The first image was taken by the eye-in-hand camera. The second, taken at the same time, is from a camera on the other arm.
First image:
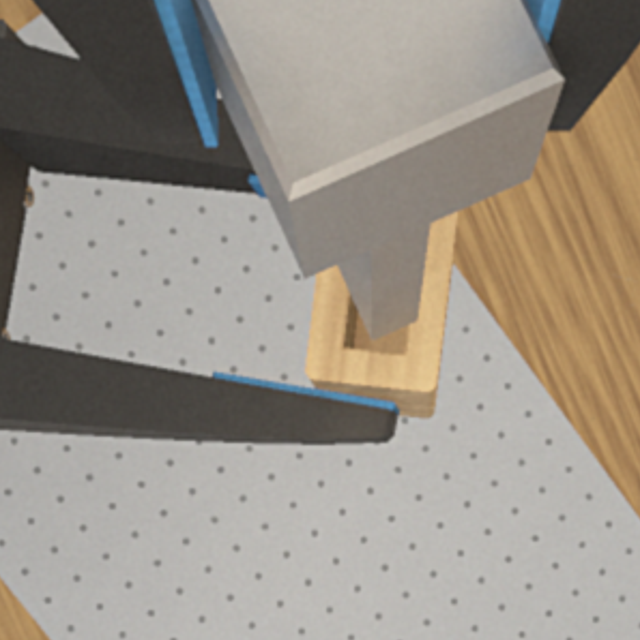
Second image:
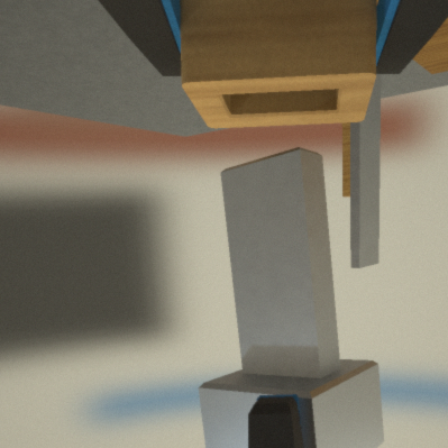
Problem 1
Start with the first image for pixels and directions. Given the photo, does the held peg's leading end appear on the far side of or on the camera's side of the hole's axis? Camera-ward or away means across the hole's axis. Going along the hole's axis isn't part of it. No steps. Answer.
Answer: Camera's side
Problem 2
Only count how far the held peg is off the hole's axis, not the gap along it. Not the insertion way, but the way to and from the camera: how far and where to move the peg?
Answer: 2.1 mm farther from the camera
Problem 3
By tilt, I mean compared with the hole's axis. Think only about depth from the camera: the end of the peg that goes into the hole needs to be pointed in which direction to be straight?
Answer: Away from the camera
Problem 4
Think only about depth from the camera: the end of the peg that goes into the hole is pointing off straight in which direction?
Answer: Toward the camera
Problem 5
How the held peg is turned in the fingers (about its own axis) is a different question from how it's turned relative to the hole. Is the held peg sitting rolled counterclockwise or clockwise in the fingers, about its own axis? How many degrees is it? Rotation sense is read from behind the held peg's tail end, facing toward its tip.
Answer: 23° counterclockwise
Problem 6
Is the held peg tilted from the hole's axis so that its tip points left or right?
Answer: Left
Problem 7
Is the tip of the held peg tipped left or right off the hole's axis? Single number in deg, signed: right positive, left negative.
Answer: -4
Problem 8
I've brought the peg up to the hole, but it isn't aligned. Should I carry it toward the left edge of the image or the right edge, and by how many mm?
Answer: The right edge, 1.8 mm
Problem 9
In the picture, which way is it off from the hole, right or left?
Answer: left
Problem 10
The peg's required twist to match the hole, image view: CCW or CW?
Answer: CW
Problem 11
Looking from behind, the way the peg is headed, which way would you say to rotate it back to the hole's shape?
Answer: Clockwise.
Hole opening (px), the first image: (381, 285)
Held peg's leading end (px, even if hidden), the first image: (369, 278)
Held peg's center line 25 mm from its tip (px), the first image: (368, 209)
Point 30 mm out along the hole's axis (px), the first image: (371, 225)
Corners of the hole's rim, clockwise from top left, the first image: (358, 218), (419, 224), (404, 353), (343, 346)
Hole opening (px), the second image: (281, 104)
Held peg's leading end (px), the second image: (269, 160)
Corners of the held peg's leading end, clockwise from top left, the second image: (224, 168), (298, 147), (317, 152), (245, 172)
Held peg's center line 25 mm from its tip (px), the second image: (281, 276)
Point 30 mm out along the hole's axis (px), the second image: (282, 244)
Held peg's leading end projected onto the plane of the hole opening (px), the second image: (269, 102)
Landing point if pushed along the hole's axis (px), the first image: (373, 299)
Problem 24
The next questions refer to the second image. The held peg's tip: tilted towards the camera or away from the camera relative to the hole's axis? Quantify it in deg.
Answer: 2° towards
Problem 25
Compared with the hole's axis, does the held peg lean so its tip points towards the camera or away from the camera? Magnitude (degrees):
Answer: 2° towards
